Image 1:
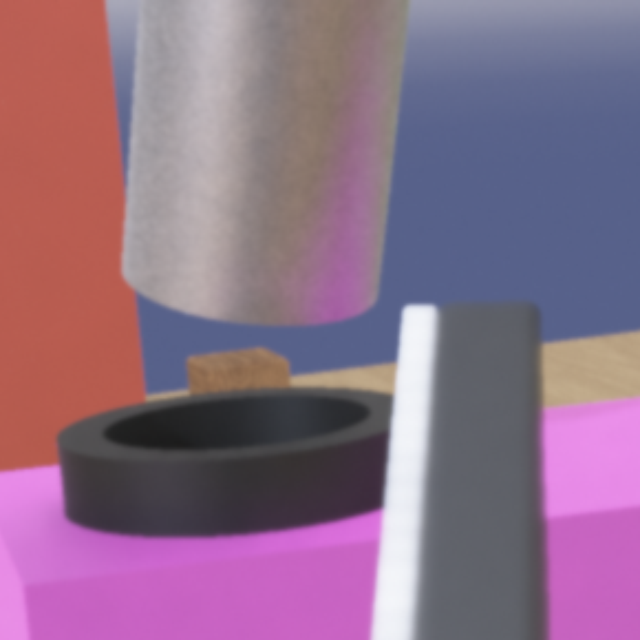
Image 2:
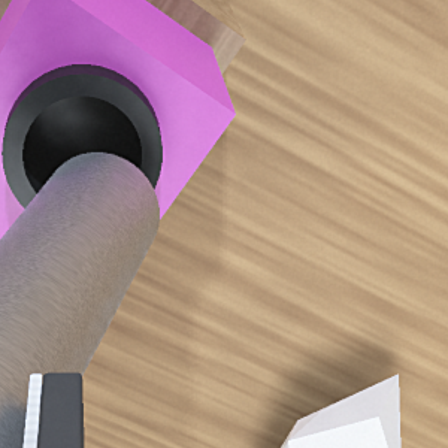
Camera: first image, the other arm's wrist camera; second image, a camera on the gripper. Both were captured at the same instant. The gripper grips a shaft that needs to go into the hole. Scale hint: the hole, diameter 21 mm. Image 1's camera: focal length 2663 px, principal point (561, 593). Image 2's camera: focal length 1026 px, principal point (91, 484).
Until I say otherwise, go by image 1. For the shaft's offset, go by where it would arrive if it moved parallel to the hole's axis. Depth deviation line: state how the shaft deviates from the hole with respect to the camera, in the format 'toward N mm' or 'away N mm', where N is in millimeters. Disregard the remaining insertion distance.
away 6 mm
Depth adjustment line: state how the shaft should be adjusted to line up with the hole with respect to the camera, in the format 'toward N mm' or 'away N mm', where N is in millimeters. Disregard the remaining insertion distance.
toward 6 mm
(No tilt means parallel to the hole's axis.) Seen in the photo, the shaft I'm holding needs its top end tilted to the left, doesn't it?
Yes
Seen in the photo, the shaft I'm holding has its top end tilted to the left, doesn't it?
No
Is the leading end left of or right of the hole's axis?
Right
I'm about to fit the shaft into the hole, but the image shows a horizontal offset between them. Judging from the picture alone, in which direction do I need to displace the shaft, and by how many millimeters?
Left, 2 mm.
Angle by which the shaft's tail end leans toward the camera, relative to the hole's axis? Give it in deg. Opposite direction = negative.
+11.5
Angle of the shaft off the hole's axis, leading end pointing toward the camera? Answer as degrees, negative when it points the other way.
-11.5
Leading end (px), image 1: (250, 280)
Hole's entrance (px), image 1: (237, 421)
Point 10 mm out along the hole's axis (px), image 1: (225, 294)
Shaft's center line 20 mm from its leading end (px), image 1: (272, 32)
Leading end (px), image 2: (101, 211)
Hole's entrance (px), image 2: (82, 157)
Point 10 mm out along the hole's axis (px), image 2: (82, 178)
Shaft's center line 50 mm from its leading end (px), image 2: (8, 352)
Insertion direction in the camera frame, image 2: [0.00, -0.61, 0.80]
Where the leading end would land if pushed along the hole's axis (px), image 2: (100, 189)
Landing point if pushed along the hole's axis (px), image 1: (262, 404)
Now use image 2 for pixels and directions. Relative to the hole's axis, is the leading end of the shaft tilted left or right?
Right
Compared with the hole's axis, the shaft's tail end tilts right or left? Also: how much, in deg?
Left, 14.9°
